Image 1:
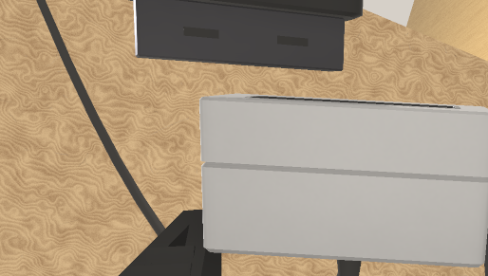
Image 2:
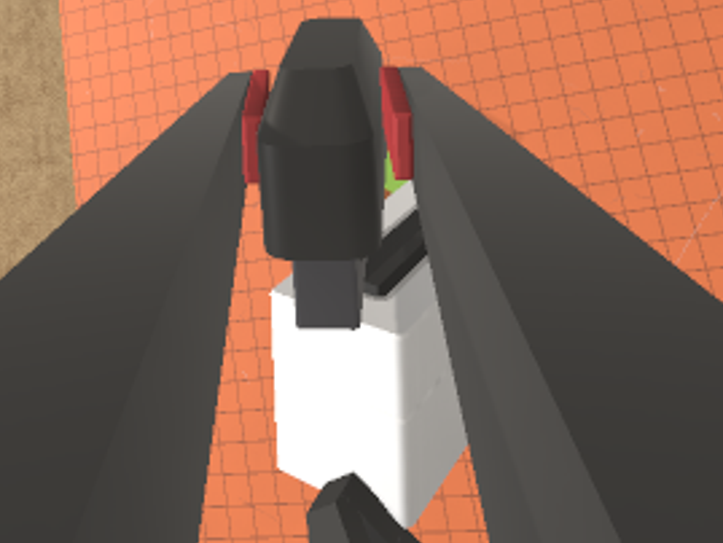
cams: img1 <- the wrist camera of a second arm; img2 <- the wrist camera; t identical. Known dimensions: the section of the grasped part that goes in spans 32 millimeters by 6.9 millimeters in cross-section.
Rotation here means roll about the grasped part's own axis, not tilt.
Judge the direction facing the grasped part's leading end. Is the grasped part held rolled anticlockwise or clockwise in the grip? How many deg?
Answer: anticlockwise, 6°

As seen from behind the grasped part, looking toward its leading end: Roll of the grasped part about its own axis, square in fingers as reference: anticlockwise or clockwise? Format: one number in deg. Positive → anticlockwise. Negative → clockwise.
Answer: -6

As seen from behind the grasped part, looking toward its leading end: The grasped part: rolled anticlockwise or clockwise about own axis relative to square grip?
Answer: clockwise
